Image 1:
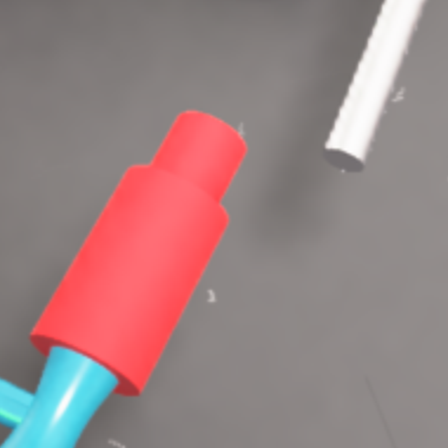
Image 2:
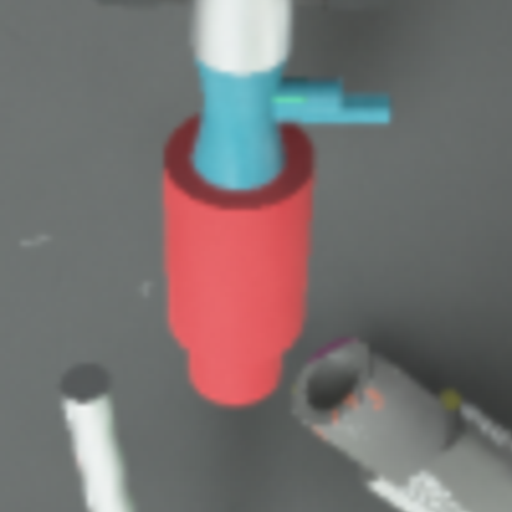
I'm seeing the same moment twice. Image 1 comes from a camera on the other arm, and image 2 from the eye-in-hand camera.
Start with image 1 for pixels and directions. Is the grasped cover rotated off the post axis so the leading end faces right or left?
right
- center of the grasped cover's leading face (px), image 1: (212,133)
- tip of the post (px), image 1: (343,160)
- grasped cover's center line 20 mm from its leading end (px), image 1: (134,276)
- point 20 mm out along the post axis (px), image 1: (284,308)
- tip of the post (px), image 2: (85,383)
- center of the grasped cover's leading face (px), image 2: (235,369)
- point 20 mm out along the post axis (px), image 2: (58,261)
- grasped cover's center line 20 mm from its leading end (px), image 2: (237,240)
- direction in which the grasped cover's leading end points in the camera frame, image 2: [0.02, 0.61, 0.80]
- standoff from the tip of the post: 2.5 mm
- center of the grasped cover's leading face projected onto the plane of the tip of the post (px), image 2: (236,383)
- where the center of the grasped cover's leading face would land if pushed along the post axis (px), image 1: (220,117)
